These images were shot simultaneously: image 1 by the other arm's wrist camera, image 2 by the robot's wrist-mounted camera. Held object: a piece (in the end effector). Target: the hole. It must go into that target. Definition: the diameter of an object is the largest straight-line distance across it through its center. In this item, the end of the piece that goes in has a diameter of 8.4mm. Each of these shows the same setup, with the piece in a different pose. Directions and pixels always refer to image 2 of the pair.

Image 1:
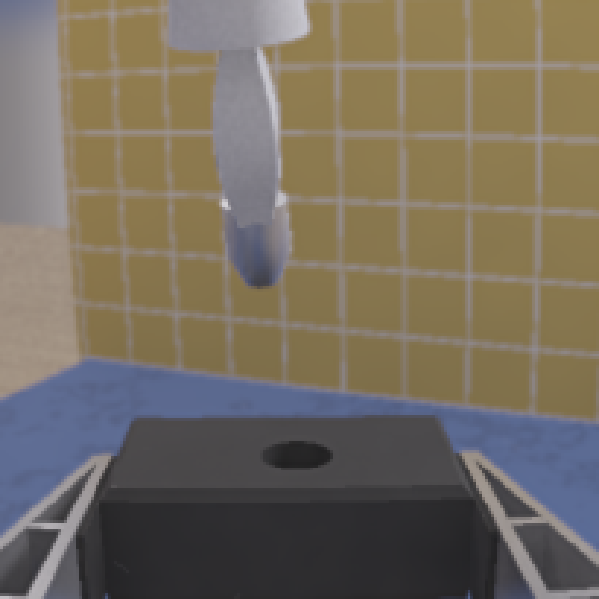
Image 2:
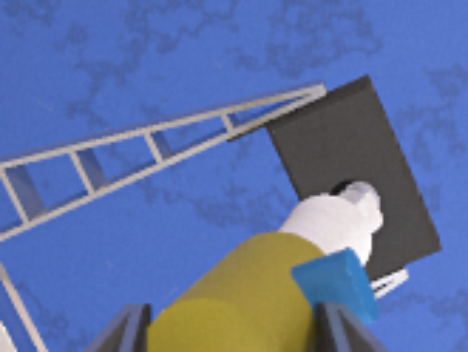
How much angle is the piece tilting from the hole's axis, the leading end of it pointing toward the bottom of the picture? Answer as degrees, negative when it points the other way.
-1
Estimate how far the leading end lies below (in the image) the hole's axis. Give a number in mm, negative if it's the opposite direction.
-6.4
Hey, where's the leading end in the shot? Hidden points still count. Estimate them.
[363, 196]
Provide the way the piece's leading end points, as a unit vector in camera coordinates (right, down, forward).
[0.34, -0.19, 0.92]

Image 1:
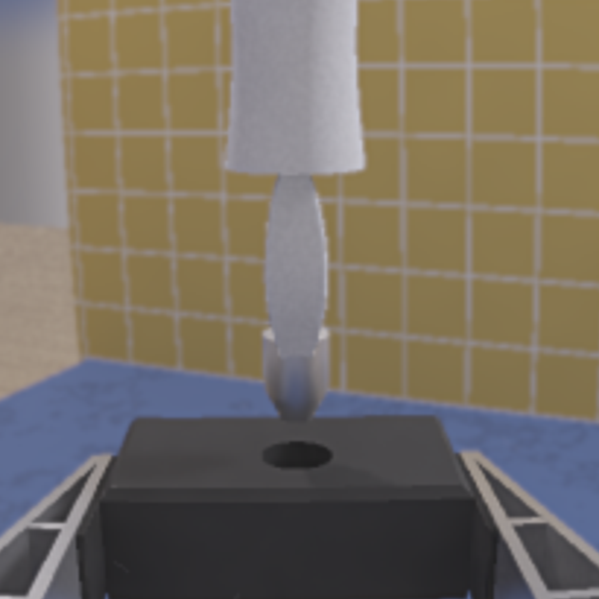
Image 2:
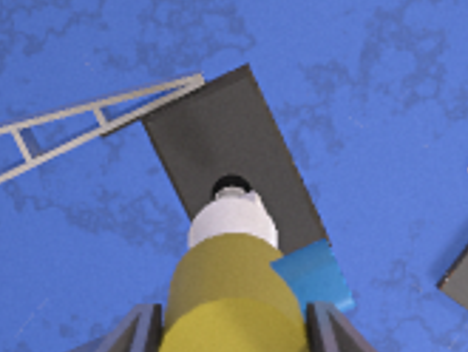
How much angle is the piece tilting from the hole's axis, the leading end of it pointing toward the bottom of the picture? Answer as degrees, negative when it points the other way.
0
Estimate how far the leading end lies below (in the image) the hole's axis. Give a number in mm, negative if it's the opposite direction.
0.0
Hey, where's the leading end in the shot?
[232, 200]
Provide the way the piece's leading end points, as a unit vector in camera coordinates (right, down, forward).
[0.00, -0.17, 0.98]

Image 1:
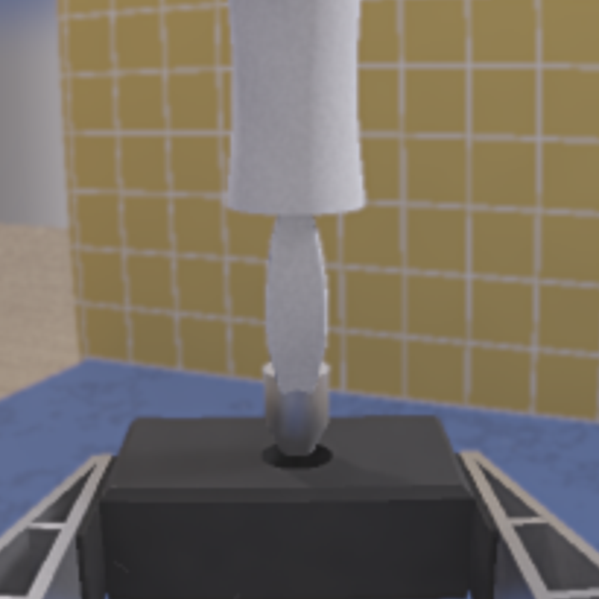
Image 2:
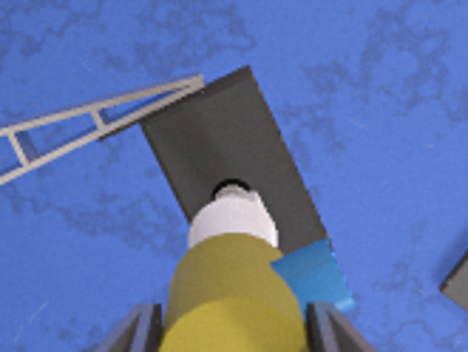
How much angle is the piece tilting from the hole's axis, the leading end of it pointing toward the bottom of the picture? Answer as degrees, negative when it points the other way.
0
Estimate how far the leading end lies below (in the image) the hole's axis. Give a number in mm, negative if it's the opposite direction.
0.0
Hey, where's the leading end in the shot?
[232, 199]
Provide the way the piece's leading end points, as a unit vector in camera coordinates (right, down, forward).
[0.00, -0.18, 0.98]

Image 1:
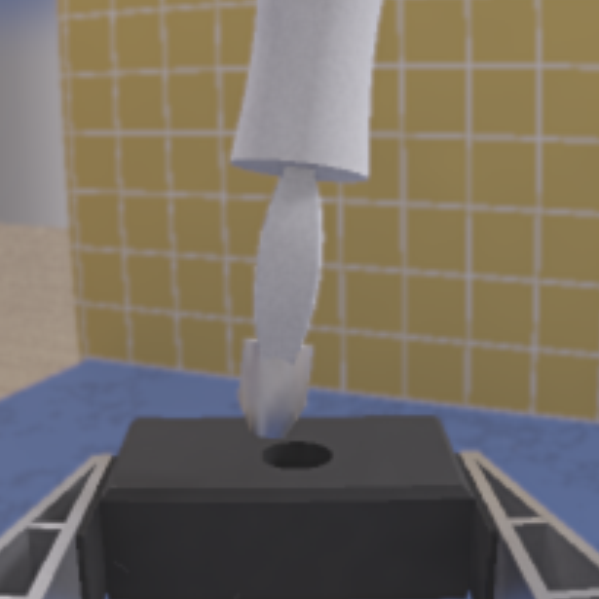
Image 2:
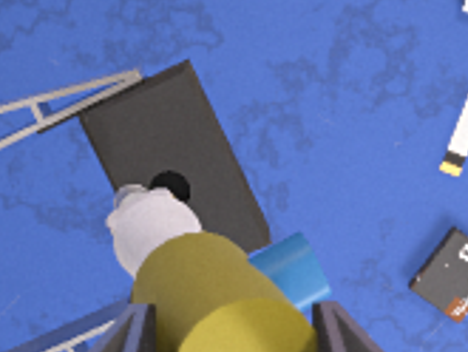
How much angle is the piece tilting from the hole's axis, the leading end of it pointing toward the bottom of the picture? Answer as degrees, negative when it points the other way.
-1
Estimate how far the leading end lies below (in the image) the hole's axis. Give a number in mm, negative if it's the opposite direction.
0.1
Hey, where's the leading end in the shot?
[129, 197]
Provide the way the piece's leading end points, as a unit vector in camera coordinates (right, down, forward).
[-0.26, -0.18, 0.95]

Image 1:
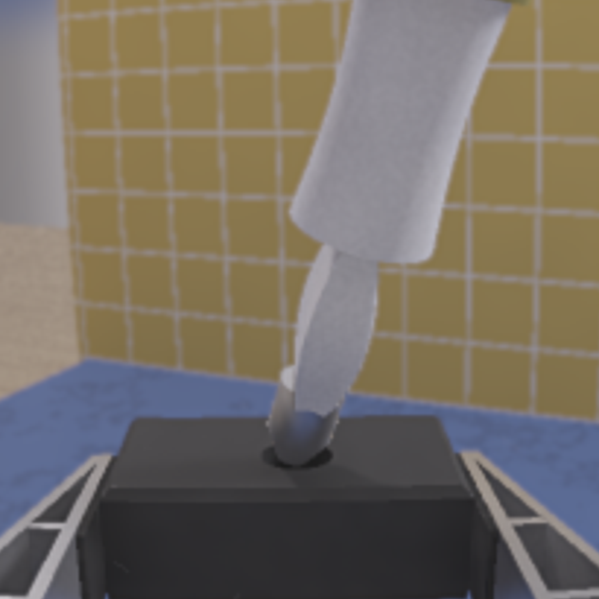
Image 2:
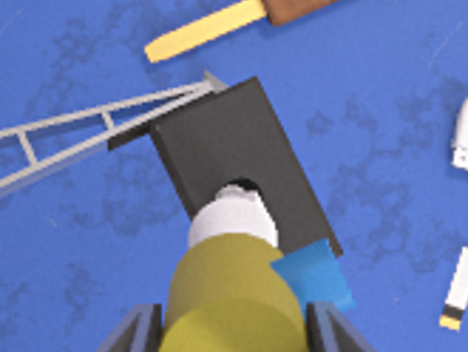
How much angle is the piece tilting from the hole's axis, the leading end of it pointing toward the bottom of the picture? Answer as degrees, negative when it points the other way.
-19
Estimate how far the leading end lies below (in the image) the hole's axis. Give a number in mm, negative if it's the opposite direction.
0.3
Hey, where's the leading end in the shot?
[232, 199]
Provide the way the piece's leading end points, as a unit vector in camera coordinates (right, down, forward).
[0.00, -0.18, 0.98]

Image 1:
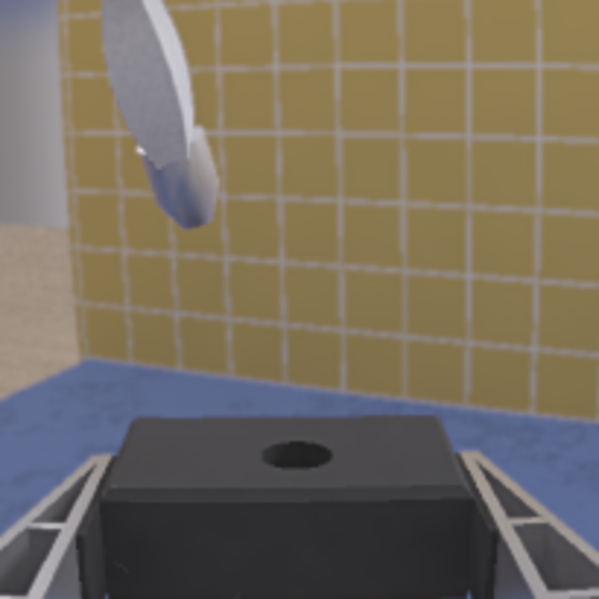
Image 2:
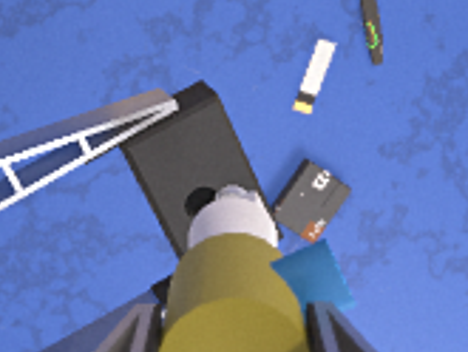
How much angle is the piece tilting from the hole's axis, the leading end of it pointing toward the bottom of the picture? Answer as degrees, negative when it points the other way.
8
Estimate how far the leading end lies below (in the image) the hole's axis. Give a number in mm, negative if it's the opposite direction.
-12.9
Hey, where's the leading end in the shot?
[232, 199]
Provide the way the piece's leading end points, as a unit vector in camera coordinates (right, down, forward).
[0.00, -0.18, 0.98]
